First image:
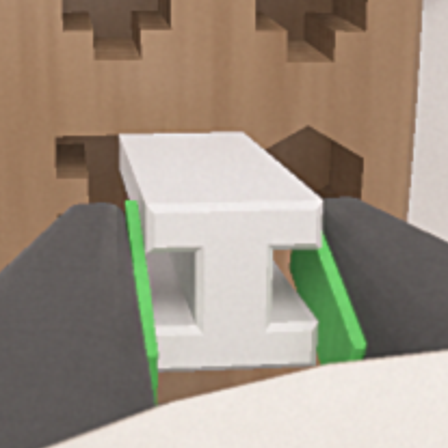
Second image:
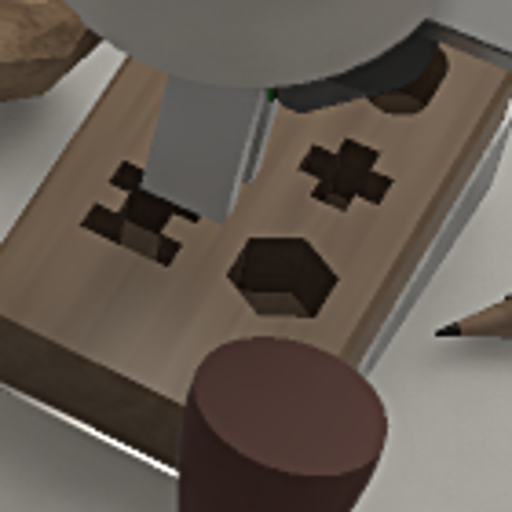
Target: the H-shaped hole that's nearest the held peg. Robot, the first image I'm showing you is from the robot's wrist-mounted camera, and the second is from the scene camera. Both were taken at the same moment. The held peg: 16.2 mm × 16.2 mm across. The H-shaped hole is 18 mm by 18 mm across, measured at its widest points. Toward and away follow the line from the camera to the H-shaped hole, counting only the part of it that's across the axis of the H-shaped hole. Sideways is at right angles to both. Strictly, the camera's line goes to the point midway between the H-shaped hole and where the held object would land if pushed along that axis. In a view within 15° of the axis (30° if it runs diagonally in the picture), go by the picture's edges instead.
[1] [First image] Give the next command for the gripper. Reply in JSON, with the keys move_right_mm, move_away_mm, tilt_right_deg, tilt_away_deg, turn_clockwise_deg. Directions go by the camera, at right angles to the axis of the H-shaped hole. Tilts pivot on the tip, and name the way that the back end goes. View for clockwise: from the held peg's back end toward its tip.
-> {"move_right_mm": -8.3, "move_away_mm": 1.9, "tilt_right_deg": -2, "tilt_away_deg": 6, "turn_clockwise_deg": 0}
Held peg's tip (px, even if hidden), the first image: (181, 193)
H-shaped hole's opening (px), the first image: (119, 195)
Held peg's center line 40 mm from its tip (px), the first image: (227, 276)
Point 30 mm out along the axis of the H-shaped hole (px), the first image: (133, 274)
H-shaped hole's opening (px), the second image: (145, 213)
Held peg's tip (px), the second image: (199, 181)
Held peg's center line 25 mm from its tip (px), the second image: (223, 93)
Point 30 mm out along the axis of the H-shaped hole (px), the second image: (162, 122)
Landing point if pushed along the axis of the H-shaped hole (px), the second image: (192, 215)
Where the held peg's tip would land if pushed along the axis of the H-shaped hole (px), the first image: (171, 167)
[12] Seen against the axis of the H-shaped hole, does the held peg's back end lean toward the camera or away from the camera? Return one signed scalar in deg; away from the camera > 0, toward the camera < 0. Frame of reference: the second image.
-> 6
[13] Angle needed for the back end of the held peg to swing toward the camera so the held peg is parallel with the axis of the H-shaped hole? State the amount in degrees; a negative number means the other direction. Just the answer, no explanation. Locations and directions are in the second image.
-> 6
